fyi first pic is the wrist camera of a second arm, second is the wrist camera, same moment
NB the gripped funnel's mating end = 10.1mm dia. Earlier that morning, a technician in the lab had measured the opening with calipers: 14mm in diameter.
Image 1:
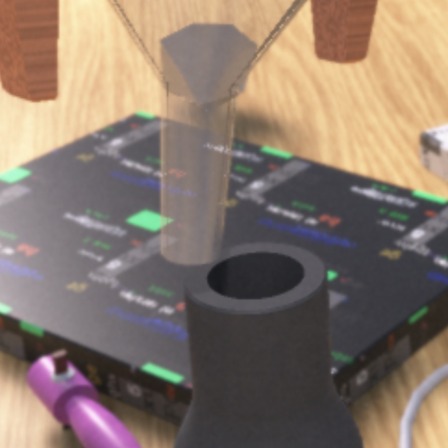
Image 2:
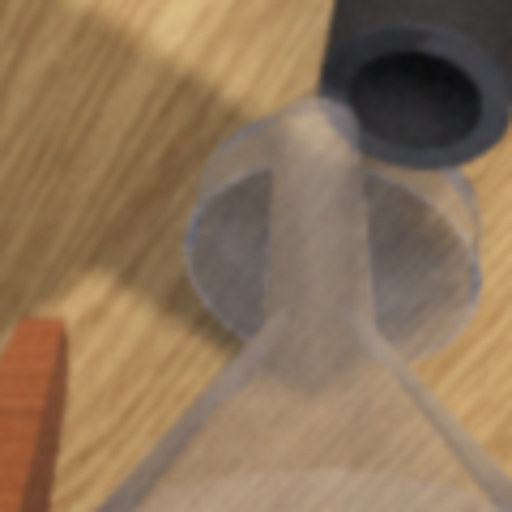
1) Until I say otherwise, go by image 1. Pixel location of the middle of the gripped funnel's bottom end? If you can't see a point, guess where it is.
(190, 252)

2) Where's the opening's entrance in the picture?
(255, 275)

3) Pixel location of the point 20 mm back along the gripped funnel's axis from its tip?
(198, 116)

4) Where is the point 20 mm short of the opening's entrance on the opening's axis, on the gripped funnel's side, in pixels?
(247, 148)

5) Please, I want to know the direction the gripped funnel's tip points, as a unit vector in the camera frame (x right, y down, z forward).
[-0.11, 0.94, 0.31]

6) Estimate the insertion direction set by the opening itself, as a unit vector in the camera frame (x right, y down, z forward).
[-0.01, 0.92, 0.39]

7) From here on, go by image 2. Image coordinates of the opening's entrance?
(415, 101)

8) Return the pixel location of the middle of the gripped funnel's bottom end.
(317, 127)

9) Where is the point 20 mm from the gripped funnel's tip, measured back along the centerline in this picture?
(317, 297)

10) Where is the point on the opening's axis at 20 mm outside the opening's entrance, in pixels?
(396, 259)

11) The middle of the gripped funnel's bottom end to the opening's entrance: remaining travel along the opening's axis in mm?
6.3 mm

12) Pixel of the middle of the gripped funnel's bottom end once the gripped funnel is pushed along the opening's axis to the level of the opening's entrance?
(326, 82)

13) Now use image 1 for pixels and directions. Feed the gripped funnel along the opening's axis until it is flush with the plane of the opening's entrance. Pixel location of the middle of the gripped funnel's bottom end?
(194, 292)

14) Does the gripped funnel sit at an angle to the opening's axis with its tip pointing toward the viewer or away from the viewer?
Toward

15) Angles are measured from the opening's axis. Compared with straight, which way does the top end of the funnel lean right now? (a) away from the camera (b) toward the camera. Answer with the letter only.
a

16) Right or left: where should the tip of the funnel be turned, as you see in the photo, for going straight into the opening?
right

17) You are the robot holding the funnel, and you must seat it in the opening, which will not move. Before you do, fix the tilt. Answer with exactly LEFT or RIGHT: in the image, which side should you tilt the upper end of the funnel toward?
LEFT

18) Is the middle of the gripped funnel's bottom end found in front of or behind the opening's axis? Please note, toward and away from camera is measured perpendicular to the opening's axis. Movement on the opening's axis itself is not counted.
In front

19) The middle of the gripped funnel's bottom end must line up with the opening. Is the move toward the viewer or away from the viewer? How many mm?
3.4 mm away
